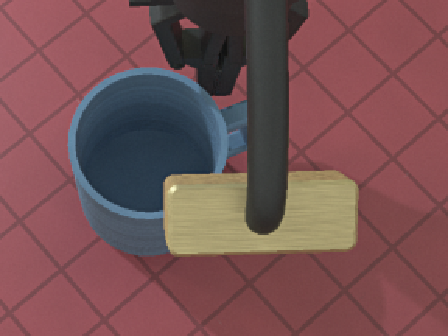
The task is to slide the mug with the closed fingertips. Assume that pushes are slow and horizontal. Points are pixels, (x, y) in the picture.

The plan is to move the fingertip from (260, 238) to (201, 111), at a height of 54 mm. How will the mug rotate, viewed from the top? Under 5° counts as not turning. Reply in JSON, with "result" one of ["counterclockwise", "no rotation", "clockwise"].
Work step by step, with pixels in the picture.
In the picture, it goes mostly up.
The center of mass is at (157, 167). Projected to the push's height, it's at (158, 157).
The push's line passes right of the center of mass.
Pushing up, right of the center of mass, turns it counterclockwise.
Answer: {"result": "counterclockwise"}
